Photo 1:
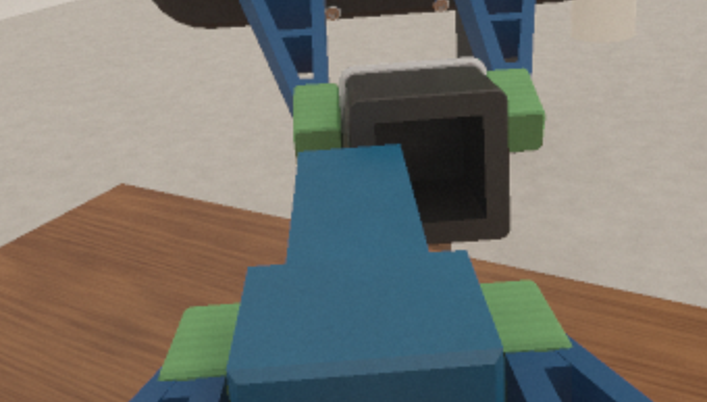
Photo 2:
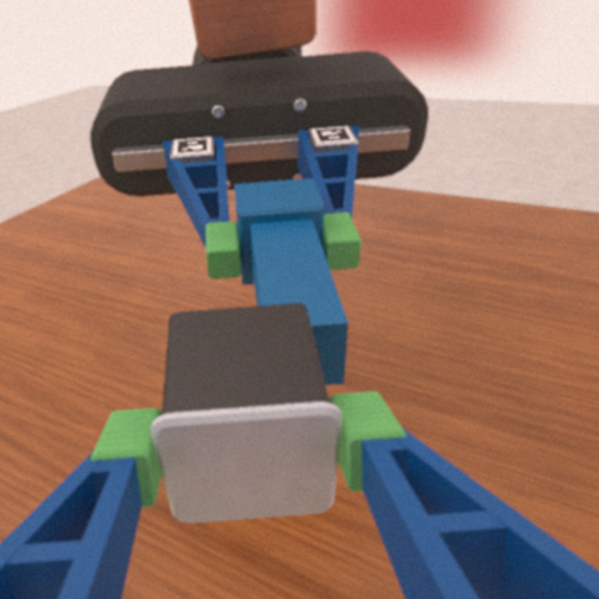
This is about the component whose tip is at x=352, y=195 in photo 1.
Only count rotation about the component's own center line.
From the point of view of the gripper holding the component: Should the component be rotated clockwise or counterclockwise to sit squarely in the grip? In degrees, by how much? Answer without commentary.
0 degrees
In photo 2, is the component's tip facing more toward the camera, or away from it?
toward
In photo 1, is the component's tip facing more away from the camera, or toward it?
away
